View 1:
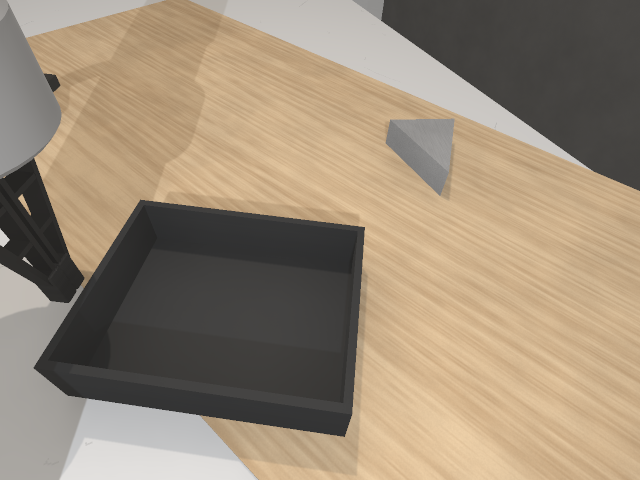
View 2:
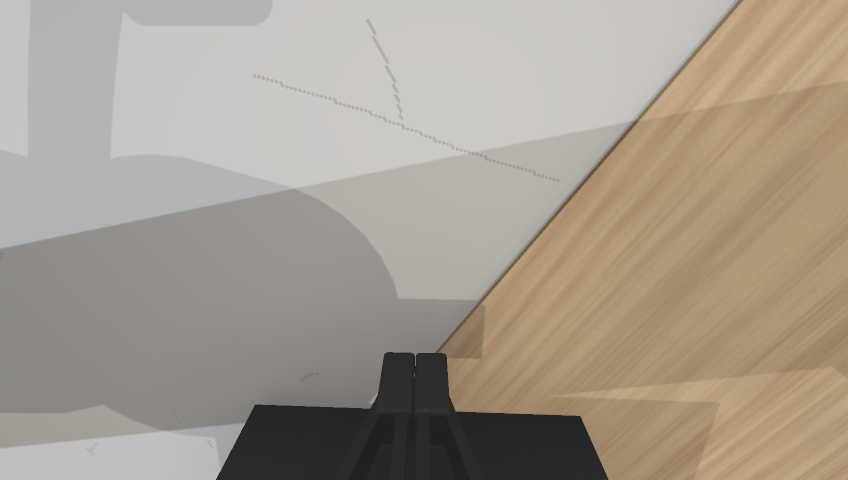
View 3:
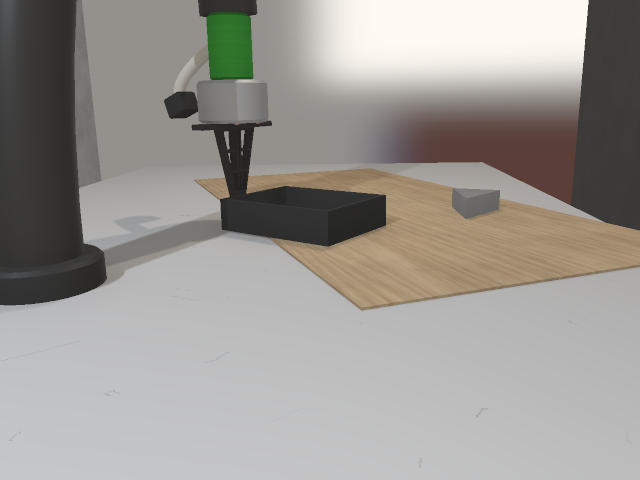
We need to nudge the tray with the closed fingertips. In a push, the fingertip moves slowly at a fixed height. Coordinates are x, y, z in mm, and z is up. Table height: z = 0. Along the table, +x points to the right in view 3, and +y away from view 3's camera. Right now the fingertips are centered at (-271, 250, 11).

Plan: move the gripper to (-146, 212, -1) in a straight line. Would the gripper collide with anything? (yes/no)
yes
